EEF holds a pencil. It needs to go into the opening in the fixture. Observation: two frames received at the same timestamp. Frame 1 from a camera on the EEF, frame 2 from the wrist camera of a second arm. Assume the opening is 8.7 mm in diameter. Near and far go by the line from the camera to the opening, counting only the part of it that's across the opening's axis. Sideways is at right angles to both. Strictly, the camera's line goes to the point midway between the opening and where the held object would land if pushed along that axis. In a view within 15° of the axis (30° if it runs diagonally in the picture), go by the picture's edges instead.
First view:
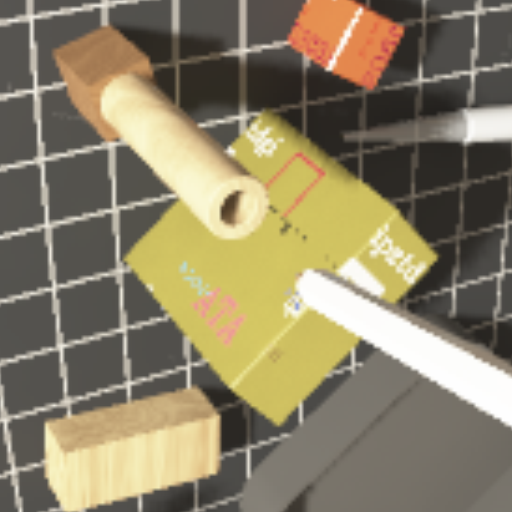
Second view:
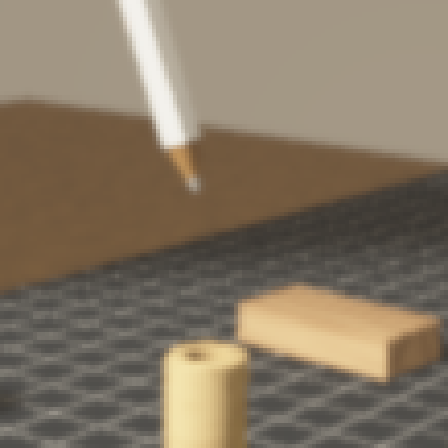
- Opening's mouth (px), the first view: (238,209)
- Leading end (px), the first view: (296,275)
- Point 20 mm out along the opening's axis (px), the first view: (279,248)
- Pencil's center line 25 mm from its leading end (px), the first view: (345,302)
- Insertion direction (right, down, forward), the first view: [-0.55, -0.45, 0.71]
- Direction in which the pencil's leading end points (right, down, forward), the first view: [-0.45, -0.19, 0.87]
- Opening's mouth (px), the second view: (208,354)
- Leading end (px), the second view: (197,190)
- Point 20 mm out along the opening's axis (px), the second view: (209,255)
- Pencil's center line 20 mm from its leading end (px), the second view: (167,89)
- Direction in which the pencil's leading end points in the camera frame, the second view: [0.27, 0.95, 0.13]
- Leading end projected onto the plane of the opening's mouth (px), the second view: (194,356)
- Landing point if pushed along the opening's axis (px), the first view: (227,207)
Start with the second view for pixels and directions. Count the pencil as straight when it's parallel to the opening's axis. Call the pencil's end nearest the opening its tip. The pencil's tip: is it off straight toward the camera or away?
Toward, by 7°.
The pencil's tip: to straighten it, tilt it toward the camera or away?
Away, by 7°.
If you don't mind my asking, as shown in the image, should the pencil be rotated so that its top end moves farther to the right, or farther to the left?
Its top end should move 17° farther to the right.
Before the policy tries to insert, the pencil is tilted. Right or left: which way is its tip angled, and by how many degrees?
Right, 17 degrees
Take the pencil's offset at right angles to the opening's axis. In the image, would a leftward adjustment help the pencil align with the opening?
No
